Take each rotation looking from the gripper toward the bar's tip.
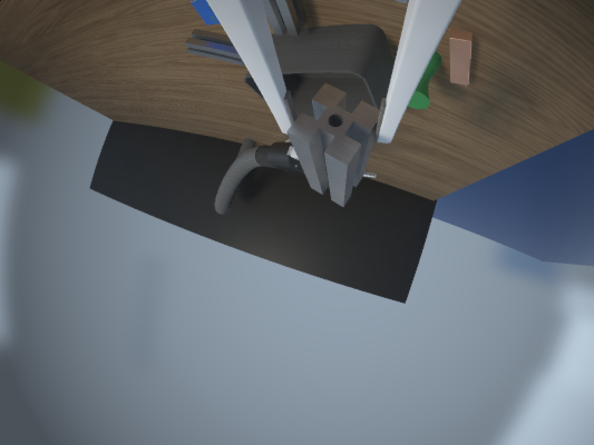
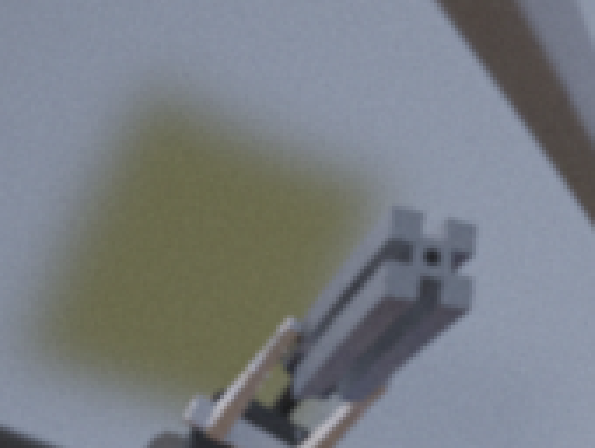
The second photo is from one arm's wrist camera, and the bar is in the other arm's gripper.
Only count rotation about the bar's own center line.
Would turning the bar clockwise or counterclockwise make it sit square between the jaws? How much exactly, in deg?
25.1° counterclockwise
